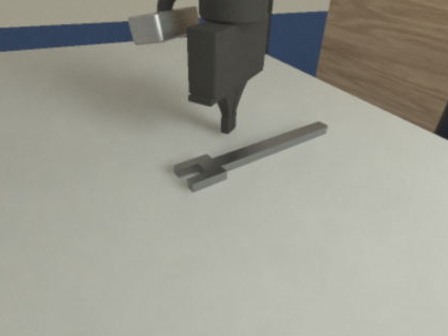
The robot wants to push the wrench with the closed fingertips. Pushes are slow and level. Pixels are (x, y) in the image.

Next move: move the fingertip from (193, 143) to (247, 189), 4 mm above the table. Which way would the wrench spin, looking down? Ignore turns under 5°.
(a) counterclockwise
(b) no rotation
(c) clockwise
a
